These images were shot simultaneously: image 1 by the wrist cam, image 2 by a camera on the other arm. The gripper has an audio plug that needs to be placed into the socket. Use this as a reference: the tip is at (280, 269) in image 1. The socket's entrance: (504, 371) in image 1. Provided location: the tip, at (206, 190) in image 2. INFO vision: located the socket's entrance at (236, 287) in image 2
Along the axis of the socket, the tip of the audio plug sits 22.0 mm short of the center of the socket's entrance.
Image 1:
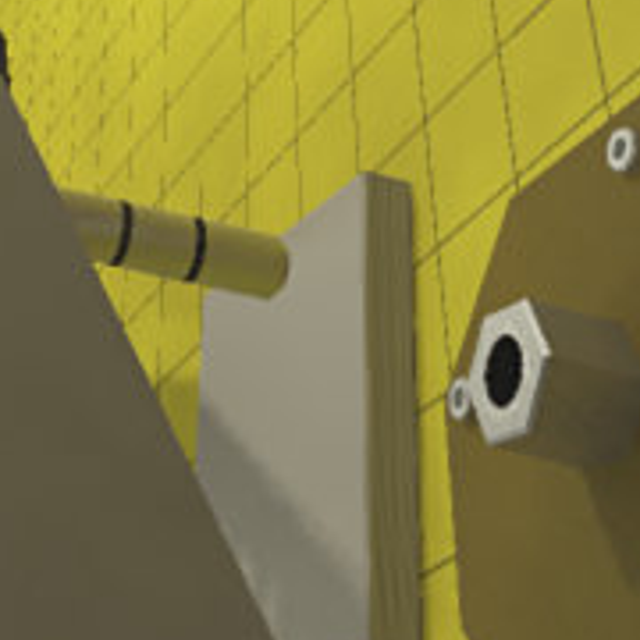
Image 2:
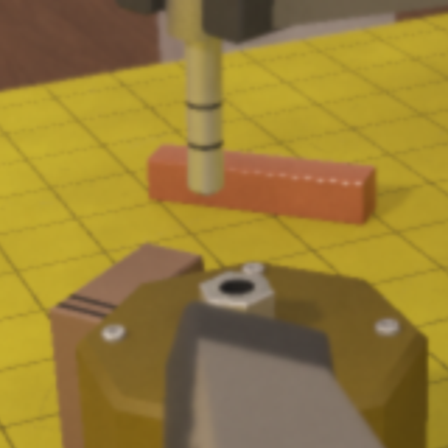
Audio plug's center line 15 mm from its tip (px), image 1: (136, 237)
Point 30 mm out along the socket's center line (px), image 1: (214, 297)
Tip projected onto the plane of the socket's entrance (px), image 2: (211, 299)
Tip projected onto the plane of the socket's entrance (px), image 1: (484, 321)
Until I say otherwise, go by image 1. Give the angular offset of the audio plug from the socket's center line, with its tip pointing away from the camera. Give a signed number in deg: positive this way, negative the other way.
-0.5
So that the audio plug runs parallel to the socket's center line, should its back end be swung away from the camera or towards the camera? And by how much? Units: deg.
0.5° towards
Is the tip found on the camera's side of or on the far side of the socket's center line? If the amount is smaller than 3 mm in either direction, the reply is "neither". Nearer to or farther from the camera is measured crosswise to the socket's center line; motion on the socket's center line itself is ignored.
Far side
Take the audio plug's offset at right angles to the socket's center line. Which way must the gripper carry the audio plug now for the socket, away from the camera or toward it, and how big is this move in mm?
Toward the camera, 5.2 mm.
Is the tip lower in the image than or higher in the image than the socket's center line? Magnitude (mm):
4.1 mm higher
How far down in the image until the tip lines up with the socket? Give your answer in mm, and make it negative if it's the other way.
4.1
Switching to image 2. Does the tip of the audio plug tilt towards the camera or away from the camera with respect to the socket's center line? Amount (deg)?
0.7° away
